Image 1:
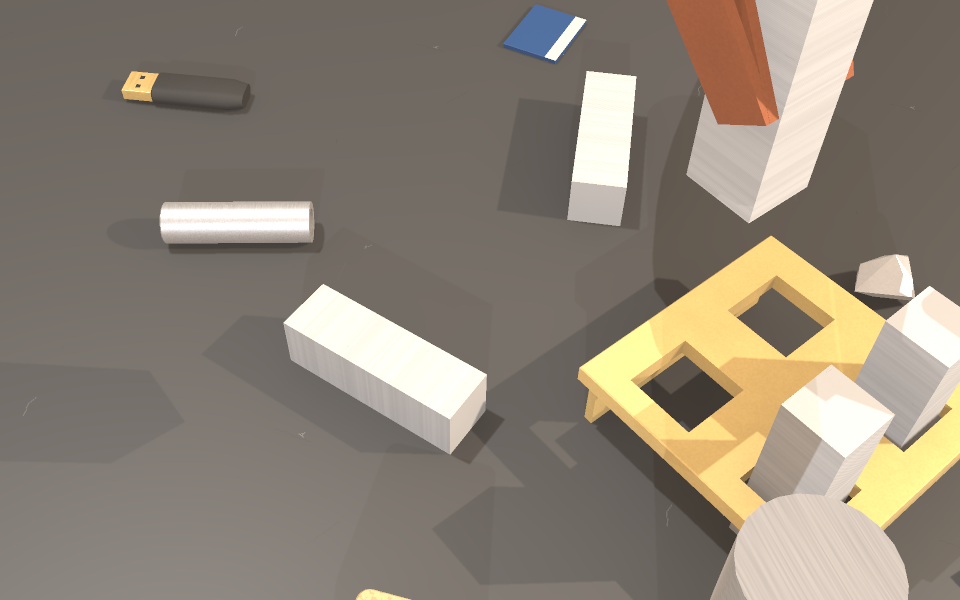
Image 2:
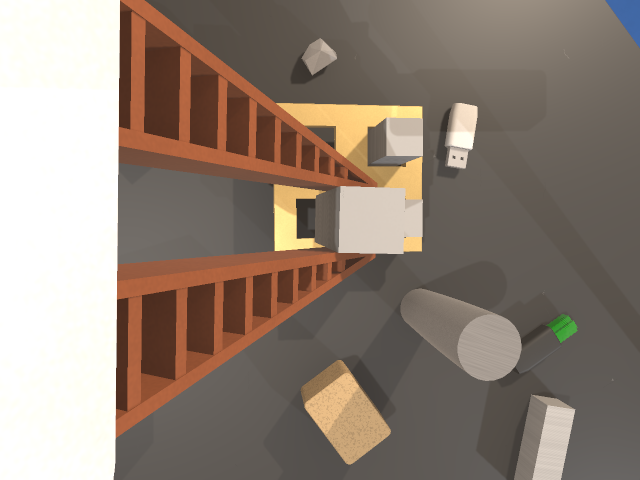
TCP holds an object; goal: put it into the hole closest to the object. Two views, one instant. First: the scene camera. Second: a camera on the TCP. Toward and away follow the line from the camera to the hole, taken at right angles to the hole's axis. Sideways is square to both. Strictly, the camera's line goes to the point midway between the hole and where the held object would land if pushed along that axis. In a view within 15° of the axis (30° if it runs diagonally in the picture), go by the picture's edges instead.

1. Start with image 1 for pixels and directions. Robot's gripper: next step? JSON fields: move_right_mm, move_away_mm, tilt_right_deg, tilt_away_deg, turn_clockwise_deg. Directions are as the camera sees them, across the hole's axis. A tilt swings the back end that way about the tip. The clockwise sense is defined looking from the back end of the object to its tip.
{"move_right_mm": 0.1, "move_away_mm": 0.1, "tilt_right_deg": 0, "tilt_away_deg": 0, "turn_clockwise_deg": -2}

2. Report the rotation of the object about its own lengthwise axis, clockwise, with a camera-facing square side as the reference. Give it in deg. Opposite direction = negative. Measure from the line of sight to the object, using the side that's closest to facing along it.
+32
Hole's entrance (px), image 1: [686, 384]
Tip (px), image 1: [746, 180]
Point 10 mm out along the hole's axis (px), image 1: [693, 363]
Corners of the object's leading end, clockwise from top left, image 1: [686, 174], [744, 141], [807, 186], [748, 223]
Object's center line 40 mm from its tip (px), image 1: [790, 29]
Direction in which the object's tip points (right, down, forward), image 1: [-0.02, 0.64, 0.77]
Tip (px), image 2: [338, 219]
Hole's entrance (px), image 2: [316, 218]
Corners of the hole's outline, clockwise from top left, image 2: [296, 198], [335, 198], [336, 238], [296, 238]
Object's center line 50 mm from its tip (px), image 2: [363, 220]
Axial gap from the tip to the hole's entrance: 79 mm
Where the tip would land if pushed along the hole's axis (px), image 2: [316, 218]
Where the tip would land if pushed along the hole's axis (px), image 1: [686, 385]
